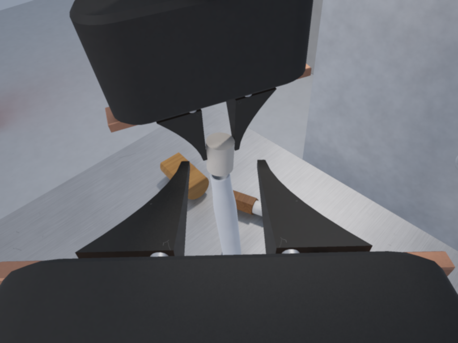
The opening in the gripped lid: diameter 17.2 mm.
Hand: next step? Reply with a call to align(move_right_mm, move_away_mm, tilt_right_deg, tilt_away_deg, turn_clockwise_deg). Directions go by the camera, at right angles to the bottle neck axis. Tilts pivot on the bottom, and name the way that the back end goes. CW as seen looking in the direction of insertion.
align(-0.7, 0.3, -7, -2, 0)
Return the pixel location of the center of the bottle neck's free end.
(219, 173)
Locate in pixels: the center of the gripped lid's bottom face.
(219, 167)
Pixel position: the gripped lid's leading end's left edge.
(206, 168)
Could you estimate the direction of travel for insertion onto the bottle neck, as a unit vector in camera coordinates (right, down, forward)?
[0.08, 0.68, 0.73]
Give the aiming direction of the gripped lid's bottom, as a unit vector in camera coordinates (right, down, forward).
[-0.03, 0.72, 0.69]
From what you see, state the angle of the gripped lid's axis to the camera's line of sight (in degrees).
47 degrees
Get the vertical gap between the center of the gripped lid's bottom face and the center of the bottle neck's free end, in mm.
7.5 mm
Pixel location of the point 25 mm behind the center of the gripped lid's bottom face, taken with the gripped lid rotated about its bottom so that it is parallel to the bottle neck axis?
(216, 143)
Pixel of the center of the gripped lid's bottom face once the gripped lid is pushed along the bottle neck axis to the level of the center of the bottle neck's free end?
(220, 173)
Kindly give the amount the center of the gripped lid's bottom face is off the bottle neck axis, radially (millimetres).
0.8 mm
